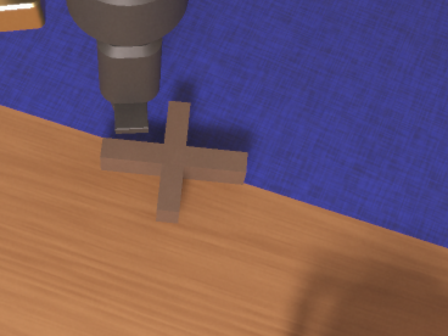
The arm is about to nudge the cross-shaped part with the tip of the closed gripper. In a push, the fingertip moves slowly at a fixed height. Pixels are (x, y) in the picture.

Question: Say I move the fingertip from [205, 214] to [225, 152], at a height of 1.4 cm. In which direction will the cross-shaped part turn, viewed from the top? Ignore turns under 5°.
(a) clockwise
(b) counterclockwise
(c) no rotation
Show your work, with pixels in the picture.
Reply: In the picture, it goes mostly up.
The center of mass is at [173, 161].
The push's line passes right of the center of mass.
Pushing up, right of the center of mass, turns it counterclockwise.
Answer: b
